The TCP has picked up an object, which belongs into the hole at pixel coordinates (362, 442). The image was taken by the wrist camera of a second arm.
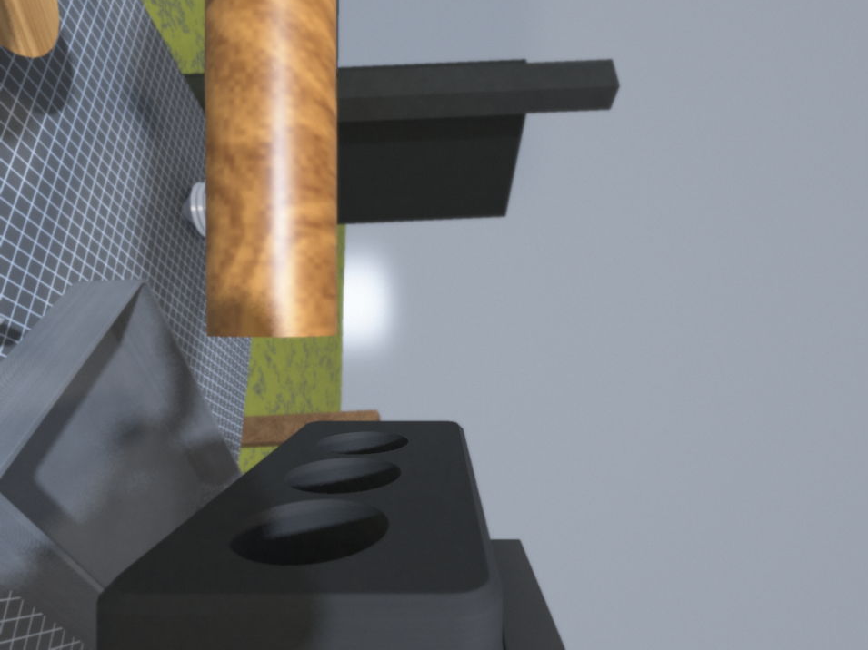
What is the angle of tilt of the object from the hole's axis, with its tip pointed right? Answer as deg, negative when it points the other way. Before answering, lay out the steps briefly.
Tip at (274, 335)
30 mm back along its center line: (273, 98)
If it were straight, that would be at (273, 98)
The difference has a component of 0.3 px left
At about 8.29 px/mm, that's 0.3 / 8.29 = 0.0 mm
Its tail end leans asin(0.0 / 30) = 0° that way
Answer: 0
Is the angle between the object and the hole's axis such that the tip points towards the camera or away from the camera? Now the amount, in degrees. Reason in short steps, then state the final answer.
Tip at (274, 335)
30 mm back along its center line: (273, 98)
If it were straight, that would be at (273, 98)
The difference has a component of 0.1 px away from the camera
At about 3.53 px/mm, that's 0.1 / 3.53 = 0.0 mm
Its tail end leans asin(0.0 / 30) = 0° that way
Answer: 0 degrees
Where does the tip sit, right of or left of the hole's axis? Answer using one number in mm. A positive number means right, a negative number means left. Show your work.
Tip at (274, 335), hole at (362, 442)
Gap along the axis ≈ 20.9 mm
Pushed straight in, it lands at (274, 499)
Its miss has a component of 85.5 px left
Scale that way ≈ 6.52 px/mm
Offset = 85.5 / 6.52 = 13.1 mm
Answer: -13.1
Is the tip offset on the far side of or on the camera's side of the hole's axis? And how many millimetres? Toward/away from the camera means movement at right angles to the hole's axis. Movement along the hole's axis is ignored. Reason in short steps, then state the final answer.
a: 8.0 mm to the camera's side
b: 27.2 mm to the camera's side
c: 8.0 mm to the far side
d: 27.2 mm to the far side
Tip at (274, 335), hole at (362, 442)
Gap along the axis ≈ 20.9 mm
Pushed straight in, it lands at (274, 499)
Its miss has a component of 49.7 px towards the camera
Scale that way ≈ 1.83 px/mm
Offset = 49.7 / 1.83 = 27.2 mm
Answer: b
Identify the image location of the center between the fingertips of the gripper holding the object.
(272, 15)
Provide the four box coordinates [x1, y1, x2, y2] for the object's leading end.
[206, 333, 337, 337]
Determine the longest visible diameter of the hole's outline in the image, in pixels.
92
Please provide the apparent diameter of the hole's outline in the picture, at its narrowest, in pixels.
22
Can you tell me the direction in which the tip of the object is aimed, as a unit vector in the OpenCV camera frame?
[0.00, 1.00, 0.01]
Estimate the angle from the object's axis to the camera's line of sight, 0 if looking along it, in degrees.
88
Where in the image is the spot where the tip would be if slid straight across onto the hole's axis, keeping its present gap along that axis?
(362, 330)
